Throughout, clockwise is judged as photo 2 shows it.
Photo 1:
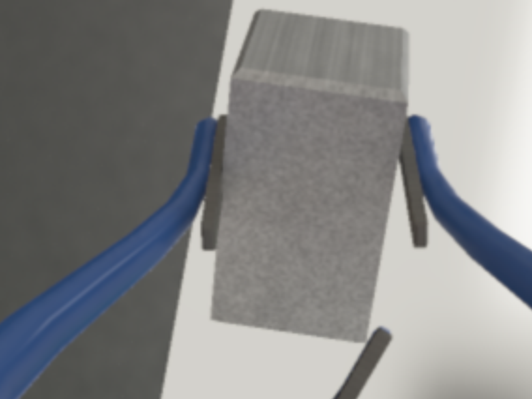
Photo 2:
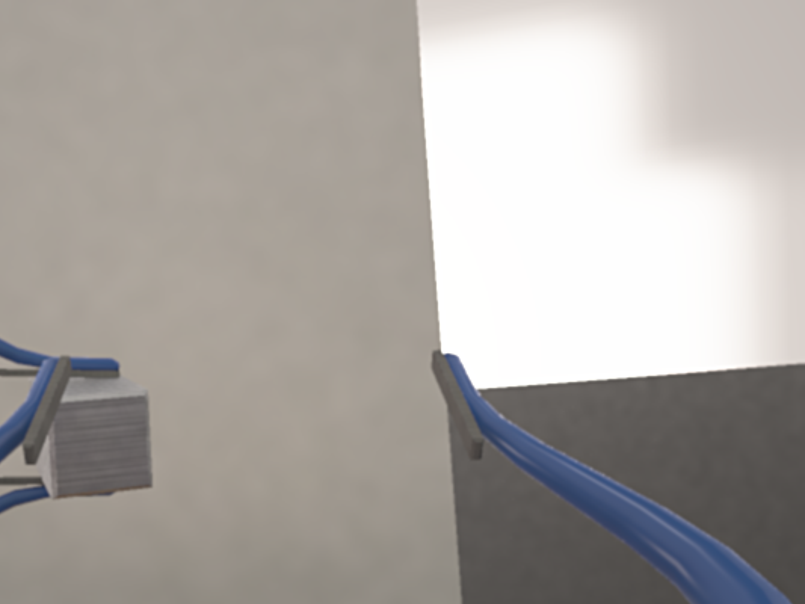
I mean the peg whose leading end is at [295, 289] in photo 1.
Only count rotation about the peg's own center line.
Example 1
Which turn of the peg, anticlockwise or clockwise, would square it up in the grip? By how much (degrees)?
5° clockwise
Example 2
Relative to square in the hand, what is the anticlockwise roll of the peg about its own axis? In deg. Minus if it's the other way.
5
